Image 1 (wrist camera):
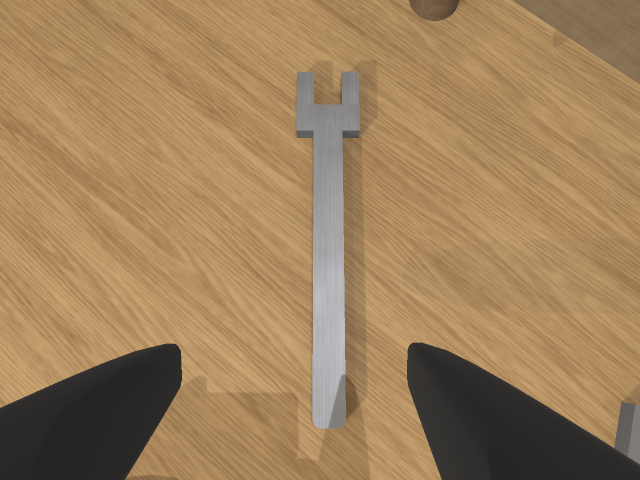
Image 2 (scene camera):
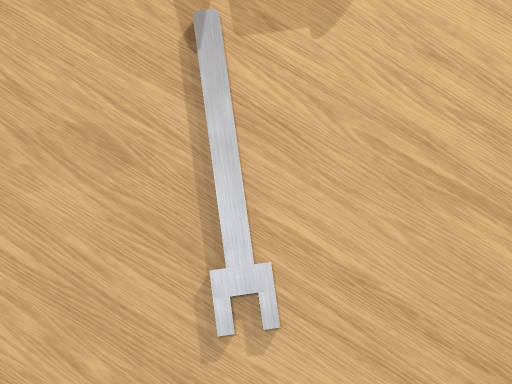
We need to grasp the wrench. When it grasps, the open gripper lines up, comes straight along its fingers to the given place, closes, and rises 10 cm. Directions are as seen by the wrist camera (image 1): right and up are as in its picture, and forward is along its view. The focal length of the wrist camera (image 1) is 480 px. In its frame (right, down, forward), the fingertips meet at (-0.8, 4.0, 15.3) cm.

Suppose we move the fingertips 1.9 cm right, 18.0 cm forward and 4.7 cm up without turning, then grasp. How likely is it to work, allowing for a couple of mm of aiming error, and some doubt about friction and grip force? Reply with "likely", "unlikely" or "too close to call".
likely

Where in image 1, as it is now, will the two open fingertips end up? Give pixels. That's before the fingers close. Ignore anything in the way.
(283, 230) and (386, 229)
